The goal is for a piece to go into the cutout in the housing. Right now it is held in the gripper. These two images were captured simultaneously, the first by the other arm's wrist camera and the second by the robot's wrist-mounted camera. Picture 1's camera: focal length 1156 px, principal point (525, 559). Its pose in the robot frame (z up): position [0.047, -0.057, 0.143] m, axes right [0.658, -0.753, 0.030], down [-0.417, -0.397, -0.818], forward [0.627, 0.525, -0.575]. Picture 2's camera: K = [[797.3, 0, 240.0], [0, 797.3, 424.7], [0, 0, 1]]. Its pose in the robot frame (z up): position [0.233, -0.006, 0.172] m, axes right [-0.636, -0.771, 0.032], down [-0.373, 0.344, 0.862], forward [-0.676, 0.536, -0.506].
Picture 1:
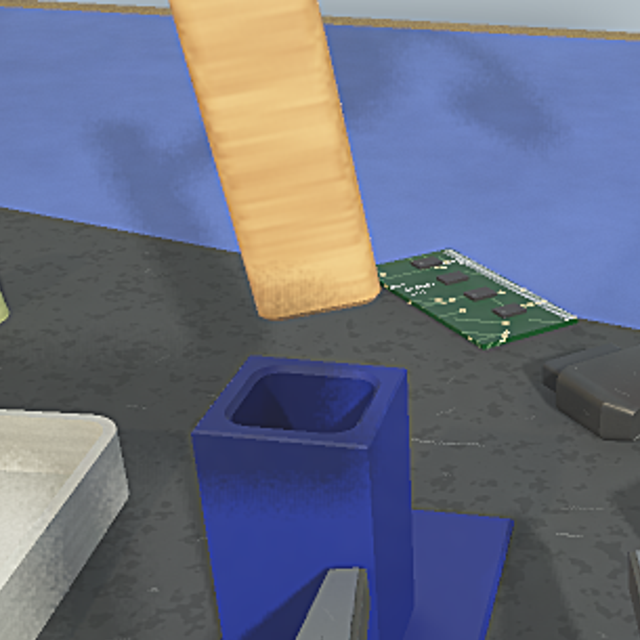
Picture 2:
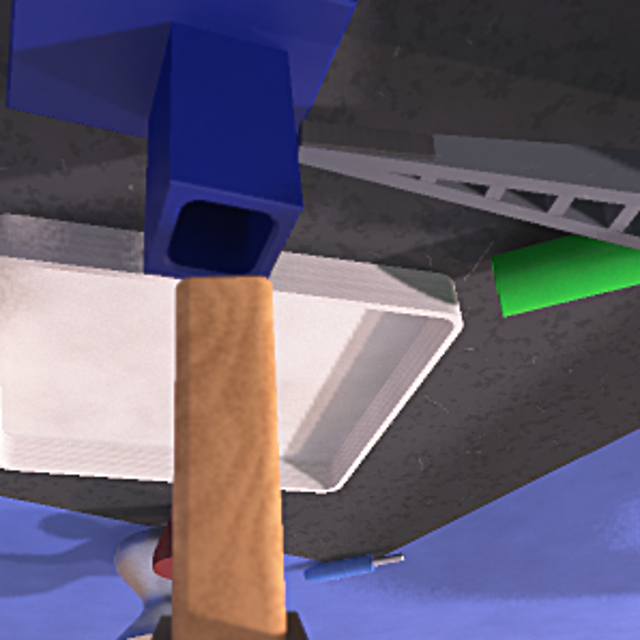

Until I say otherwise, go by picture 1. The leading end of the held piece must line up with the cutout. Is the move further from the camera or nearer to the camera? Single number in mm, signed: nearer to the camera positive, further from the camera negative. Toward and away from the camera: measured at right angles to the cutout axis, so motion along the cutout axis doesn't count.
-0.8
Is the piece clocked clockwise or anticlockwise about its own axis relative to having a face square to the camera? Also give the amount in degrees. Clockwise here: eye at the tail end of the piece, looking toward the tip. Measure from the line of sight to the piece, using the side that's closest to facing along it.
3 degrees clockwise
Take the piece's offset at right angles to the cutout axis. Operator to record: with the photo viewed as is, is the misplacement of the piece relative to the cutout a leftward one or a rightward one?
Rightward
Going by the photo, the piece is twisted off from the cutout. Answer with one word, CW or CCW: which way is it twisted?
CCW
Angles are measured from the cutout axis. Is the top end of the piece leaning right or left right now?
Left
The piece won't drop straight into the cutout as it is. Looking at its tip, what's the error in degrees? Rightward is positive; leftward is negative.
+9°
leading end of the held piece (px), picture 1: (319, 292)
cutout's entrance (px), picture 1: (304, 397)
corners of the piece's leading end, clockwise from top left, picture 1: (266, 283), (369, 262), (376, 301), (266, 323)
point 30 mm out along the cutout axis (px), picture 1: (286, 196)
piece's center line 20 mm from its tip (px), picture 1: (283, 148)
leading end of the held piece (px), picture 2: (224, 298)
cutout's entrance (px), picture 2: (219, 243)
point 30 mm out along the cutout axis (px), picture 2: (222, 370)
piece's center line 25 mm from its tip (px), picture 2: (226, 427)
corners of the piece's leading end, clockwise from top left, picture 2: (179, 277), (267, 275), (265, 317), (186, 319)
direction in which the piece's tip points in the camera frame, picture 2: [-0.02, -0.93, 0.36]
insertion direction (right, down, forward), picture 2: [-0.03, -0.86, 0.51]
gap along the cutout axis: 16.7 mm
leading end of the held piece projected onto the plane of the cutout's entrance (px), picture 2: (222, 230)
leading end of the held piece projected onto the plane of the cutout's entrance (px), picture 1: (328, 398)
